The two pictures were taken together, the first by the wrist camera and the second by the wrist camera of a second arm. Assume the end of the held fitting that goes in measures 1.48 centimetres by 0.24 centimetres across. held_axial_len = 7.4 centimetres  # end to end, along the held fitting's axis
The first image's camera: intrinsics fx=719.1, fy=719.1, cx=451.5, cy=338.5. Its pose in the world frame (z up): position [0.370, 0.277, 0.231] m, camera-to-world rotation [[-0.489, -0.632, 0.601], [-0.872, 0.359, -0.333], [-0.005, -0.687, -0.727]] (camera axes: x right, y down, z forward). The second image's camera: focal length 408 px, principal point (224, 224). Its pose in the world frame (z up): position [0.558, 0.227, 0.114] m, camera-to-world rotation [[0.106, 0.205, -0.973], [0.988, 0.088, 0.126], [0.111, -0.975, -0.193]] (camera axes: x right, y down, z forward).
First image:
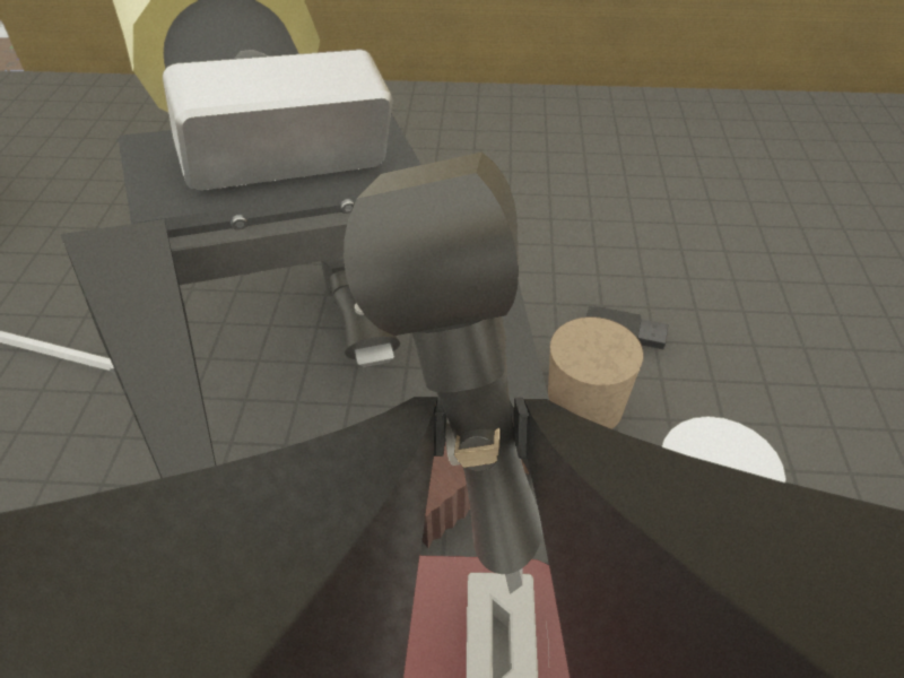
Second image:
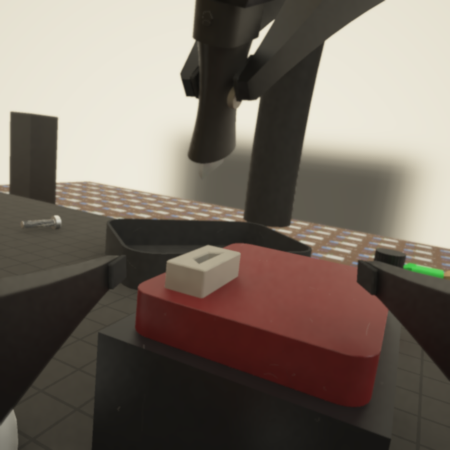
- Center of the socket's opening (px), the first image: (501, 639)
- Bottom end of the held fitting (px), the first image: (516, 566)
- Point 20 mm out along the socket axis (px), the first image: (506, 600)
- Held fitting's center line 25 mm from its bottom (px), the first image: (489, 452)
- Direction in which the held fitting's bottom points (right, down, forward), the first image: [0.22, 0.91, 0.36]
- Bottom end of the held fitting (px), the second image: (209, 169)
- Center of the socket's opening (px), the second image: (206, 256)
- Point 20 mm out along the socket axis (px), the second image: (212, 201)
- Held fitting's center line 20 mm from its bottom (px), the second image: (216, 114)
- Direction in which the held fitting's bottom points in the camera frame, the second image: [-0.13, 0.77, 0.62]
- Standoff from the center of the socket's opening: 31 mm
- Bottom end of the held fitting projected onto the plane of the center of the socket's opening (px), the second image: (200, 256)
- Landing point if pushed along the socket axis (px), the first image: (507, 631)
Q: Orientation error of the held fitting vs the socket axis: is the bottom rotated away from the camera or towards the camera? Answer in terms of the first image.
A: Towards
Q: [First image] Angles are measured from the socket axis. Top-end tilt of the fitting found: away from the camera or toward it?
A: The top end is tilted 23° away from the camera.
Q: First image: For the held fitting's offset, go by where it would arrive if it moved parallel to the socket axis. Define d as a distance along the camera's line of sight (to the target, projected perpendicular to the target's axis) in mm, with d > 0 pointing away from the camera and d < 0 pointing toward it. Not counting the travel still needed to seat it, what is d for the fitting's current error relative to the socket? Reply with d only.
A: 2
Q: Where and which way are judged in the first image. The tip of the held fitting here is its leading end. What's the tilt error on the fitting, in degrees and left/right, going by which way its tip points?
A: 16° right
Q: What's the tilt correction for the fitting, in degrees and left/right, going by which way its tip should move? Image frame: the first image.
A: 16° left
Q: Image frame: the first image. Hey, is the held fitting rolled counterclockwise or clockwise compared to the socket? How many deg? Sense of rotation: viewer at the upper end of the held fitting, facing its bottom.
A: 0°
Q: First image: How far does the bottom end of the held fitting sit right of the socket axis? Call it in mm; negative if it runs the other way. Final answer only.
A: 1
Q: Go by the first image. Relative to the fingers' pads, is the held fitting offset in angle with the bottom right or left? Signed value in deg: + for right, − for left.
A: 13
